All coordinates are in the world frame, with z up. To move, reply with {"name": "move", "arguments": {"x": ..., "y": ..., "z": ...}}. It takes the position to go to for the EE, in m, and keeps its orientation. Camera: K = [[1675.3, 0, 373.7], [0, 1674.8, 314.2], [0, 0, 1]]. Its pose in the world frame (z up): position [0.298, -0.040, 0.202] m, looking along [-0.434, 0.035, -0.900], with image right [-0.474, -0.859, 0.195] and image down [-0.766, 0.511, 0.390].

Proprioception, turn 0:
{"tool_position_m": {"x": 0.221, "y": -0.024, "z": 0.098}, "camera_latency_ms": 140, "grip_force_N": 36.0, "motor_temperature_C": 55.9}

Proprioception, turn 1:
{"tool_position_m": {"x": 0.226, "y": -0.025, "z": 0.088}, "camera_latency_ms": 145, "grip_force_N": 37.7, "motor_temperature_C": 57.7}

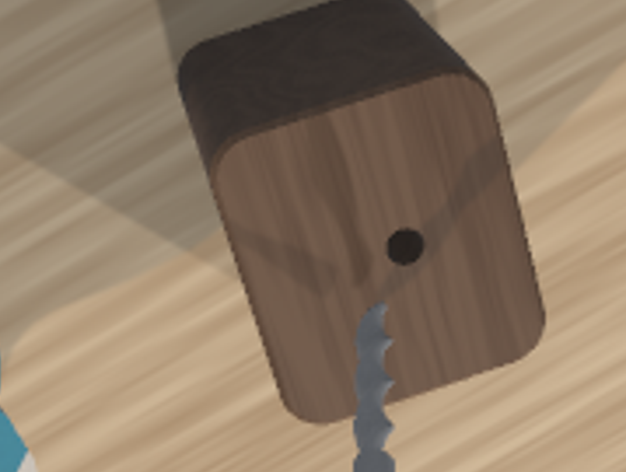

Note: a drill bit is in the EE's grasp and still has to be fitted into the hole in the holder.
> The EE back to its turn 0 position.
{"name": "move", "arguments": {"x": 0.221, "y": -0.024, "z": 0.098}}

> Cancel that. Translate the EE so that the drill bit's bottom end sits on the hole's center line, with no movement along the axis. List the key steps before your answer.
Now at {"x": 0.226, "y": -0.025, "z": 0.088}
Move by {"x": 0.004, "y": -0.007, "z": 0.000}
x: 0.226 + 0.004 = 0.230
y: -0.025 - 0.007 = -0.032
z: 0.088 + 0.000 = 0.088
So: {"name": "move", "arguments": {"x": 0.230, "y": -0.032, "z": 0.088}}
